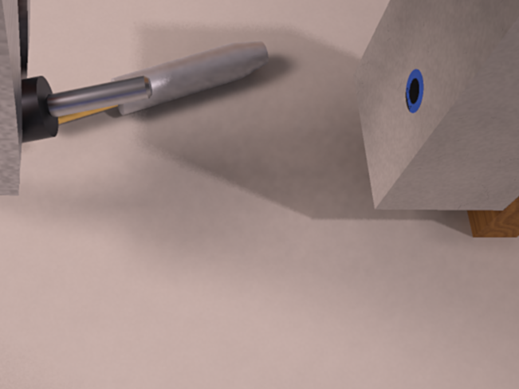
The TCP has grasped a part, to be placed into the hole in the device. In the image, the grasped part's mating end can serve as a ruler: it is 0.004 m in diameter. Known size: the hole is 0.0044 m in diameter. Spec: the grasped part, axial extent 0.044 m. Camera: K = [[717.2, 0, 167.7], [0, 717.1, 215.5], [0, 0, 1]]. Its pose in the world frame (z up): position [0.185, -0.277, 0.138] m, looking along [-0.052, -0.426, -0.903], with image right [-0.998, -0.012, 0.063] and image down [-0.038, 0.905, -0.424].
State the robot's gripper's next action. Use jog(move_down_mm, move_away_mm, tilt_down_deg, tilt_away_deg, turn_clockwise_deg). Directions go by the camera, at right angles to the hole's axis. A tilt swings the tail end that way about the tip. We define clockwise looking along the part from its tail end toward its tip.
jog(0.0, 0.0, -12, -10, 0)

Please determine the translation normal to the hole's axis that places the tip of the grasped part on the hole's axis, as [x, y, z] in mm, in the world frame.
[0.0, 0.0, 0.0]

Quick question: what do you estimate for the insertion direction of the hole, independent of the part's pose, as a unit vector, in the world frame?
[-1.00, -0.03, 0.00]

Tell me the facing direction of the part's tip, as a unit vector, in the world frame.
[-0.96, -0.10, 0.26]

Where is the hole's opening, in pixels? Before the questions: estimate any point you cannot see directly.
(414, 91)

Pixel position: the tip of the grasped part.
(150, 86)

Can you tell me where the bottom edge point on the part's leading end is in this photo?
(152, 94)

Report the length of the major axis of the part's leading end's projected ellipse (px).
17

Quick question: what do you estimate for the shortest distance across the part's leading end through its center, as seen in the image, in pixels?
2

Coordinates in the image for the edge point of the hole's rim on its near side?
(419, 91)

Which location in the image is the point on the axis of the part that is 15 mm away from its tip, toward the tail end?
(64, 103)

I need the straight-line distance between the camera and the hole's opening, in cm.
13.2 cm

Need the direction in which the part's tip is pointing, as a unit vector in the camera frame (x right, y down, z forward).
[0.98, -0.17, -0.15]

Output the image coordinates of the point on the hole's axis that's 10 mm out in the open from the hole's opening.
(357, 90)

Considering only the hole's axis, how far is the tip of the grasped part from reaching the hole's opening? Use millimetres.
45 mm

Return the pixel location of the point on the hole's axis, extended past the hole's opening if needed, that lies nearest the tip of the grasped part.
(150, 86)

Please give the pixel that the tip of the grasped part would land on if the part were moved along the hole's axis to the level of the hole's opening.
(414, 90)
